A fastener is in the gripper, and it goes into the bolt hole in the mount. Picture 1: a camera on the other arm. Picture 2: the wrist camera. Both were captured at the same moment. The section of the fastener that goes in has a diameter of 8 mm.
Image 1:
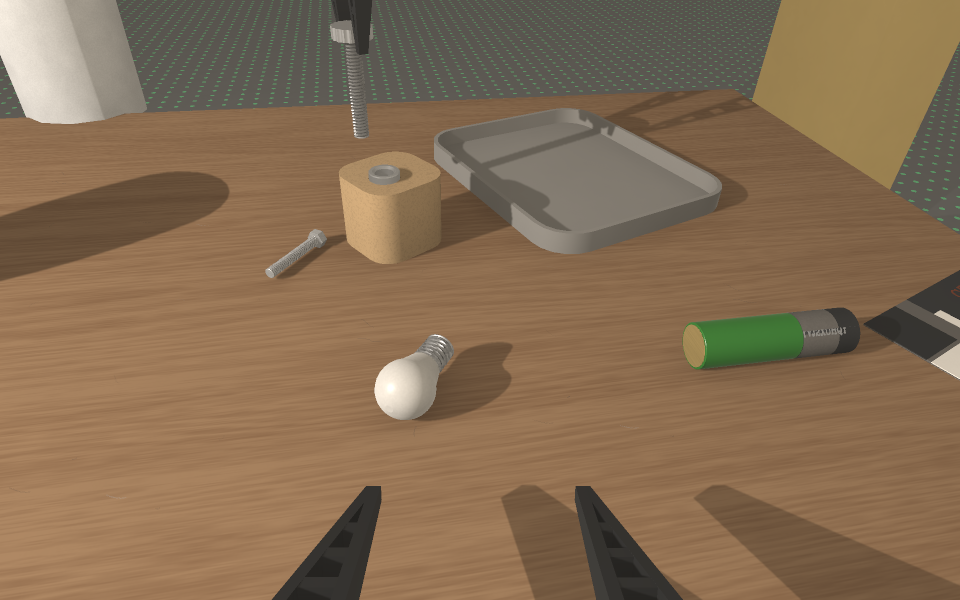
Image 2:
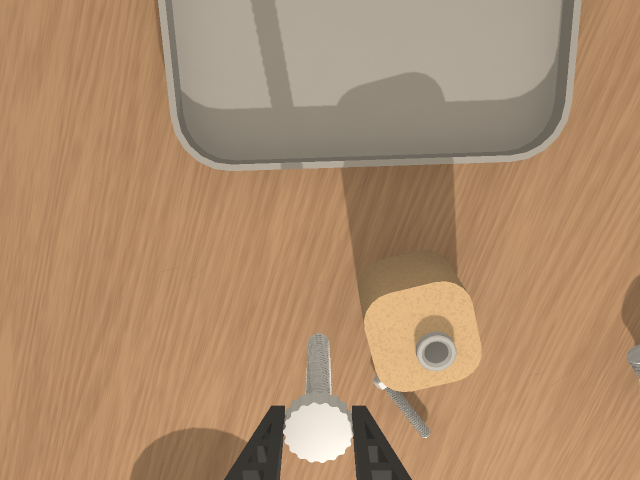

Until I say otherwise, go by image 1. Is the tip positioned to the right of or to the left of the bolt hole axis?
left

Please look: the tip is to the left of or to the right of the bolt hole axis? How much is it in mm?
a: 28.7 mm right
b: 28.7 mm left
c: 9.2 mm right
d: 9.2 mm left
d

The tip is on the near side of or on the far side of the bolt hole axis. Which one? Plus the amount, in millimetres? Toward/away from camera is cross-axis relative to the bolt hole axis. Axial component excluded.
far side, 42.1 mm

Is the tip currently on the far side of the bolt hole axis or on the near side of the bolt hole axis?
far side

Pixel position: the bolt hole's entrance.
(384, 170)

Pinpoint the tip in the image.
(361, 135)

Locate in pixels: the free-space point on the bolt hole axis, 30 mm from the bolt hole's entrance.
(379, 106)

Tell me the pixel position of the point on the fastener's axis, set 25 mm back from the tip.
(357, 86)

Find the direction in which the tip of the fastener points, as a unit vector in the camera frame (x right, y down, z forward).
[-0.03, 0.79, 0.61]

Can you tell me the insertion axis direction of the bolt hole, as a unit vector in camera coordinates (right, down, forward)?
[-0.03, 0.79, 0.61]

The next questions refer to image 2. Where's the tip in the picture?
(318, 342)

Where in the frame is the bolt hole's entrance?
(437, 354)

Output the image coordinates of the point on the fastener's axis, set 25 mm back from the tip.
(318, 379)

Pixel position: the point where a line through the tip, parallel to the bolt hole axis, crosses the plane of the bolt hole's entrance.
(318, 342)

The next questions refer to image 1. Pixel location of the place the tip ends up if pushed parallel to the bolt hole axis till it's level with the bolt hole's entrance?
(361, 136)

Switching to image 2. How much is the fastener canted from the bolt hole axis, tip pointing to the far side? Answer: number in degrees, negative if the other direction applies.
0
